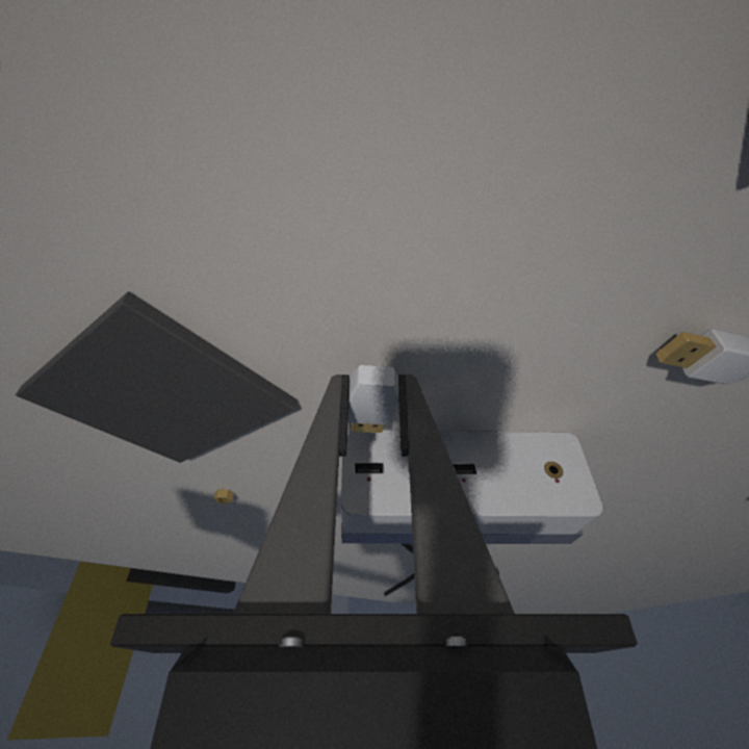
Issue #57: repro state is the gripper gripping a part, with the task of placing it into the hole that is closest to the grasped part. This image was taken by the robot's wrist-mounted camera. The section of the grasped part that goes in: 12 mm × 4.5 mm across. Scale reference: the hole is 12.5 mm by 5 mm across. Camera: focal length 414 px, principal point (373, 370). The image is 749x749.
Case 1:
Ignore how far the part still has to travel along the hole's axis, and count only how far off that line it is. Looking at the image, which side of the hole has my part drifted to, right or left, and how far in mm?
Left, 1.7 mm
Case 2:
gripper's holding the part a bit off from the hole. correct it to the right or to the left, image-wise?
to the right
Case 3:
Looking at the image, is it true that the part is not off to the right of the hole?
Yes
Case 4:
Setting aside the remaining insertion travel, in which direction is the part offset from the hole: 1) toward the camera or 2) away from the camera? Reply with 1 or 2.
2
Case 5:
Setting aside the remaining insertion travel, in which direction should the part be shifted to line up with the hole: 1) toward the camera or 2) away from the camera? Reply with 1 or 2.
1
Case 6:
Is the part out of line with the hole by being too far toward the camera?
No
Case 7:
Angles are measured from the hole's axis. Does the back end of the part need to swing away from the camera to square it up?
Yes
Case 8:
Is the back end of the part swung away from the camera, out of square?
No
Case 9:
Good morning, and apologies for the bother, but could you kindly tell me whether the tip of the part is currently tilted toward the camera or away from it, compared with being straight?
Away
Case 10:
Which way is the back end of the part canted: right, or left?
It's canted right.
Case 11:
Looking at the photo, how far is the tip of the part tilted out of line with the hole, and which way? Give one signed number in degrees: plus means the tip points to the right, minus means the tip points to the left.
-4°
